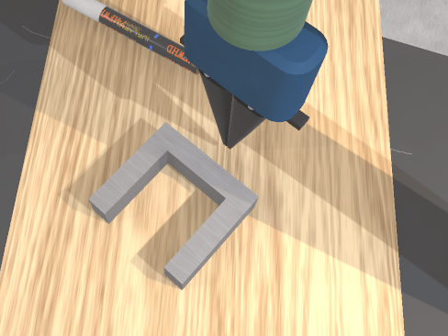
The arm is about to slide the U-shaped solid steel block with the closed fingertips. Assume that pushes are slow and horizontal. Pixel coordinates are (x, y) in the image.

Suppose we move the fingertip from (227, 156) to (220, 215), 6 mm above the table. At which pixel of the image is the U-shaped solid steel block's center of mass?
(181, 195)

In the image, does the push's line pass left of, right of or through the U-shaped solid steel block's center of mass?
Right of it

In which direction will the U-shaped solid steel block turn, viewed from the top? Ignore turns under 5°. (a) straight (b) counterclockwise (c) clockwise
c
